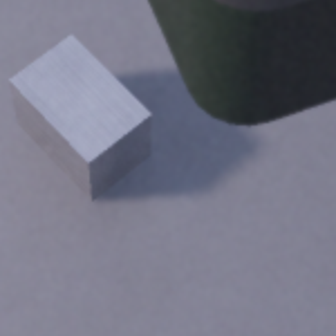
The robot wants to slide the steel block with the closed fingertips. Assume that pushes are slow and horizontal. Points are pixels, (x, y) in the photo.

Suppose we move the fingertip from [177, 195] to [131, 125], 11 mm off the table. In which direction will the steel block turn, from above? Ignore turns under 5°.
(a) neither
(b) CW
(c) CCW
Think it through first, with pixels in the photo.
In the photo, it goes mostly up.
The center of mass is at [81, 118]. Projected to the push's height, it's at [82, 123].
The push's line passes right of the center of mass.
Pushing up, right of the center of mass, turns it counterclockwise.
Answer: c
